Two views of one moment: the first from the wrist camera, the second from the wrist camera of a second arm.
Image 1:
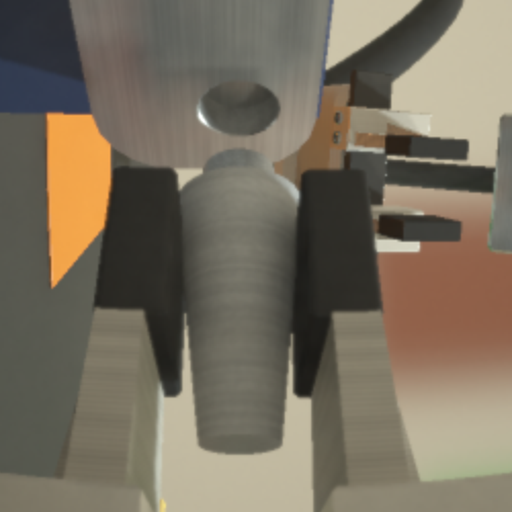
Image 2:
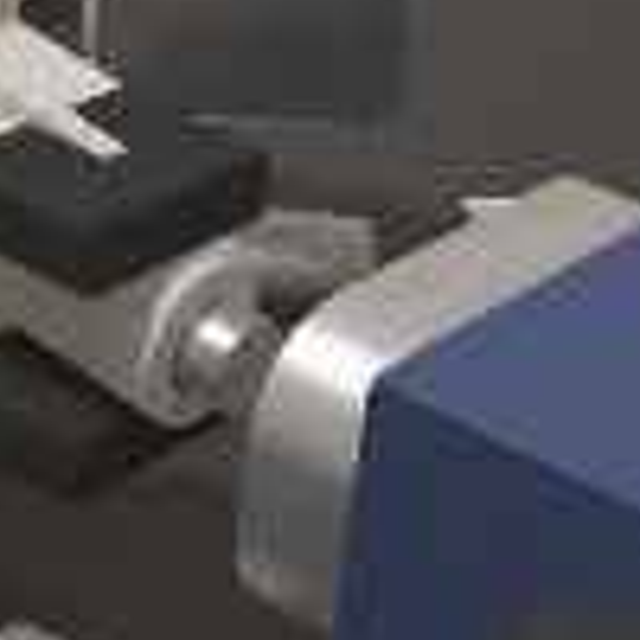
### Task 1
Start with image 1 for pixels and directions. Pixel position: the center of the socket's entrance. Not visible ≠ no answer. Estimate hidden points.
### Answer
[239, 109]
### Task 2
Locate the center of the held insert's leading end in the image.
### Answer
[238, 169]
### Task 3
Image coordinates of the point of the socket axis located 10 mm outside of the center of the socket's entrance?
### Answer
[238, 166]
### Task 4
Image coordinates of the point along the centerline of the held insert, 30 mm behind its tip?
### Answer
[239, 381]
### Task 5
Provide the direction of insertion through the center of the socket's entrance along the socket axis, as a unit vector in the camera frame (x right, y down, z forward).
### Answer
[0.00, -0.71, 0.71]
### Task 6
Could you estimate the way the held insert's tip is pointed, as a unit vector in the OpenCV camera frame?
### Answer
[-0.01, -0.73, 0.68]
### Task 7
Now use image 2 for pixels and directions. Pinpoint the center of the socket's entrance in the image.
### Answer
[341, 387]
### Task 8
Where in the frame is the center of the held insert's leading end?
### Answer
[250, 369]
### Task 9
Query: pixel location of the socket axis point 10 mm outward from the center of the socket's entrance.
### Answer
[255, 345]
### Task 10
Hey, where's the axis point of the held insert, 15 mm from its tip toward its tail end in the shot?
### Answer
[123, 307]
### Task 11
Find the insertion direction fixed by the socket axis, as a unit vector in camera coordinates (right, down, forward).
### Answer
[0.75, 0.37, -0.55]
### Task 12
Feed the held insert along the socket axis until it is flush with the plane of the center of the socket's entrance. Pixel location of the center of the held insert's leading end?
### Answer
[315, 401]
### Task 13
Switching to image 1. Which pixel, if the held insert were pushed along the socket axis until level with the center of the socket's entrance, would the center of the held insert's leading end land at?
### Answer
[239, 127]
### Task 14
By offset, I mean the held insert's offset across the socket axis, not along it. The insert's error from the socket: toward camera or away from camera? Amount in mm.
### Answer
Away from camera, 3.8 mm.
